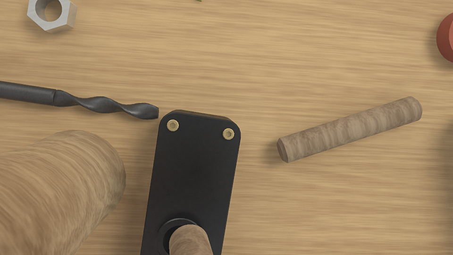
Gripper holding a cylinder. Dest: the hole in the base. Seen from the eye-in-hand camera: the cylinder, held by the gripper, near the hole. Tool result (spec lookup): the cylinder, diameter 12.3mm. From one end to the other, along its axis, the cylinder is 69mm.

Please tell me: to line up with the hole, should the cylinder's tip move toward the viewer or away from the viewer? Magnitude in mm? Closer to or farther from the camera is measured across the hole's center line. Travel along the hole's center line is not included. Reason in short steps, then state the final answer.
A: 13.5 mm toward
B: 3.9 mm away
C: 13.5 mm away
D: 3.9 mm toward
Tip at [188, 240], hole at [180, 241]
Gap along the axis ≈ 28.0 mm
Pushed straight in, it lands at [191, 210]
Its miss has a component of 32.4 px toward the viewer
Scale that way ≈ 2.4 px/mm
Offset = 32.4 / 2.4 = 13.5 mm
=> C
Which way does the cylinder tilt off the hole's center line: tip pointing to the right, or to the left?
left
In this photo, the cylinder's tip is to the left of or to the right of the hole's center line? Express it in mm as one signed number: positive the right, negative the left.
3.0
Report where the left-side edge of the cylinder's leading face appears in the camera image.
[174, 240]
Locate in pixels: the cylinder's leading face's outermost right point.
[202, 241]
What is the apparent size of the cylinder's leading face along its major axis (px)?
30 px
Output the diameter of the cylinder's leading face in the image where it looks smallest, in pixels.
26 px
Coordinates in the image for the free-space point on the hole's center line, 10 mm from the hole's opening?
[178, 253]
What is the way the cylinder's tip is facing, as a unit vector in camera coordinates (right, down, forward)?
[-0.20, -0.14, 0.97]
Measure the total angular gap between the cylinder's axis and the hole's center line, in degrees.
7°
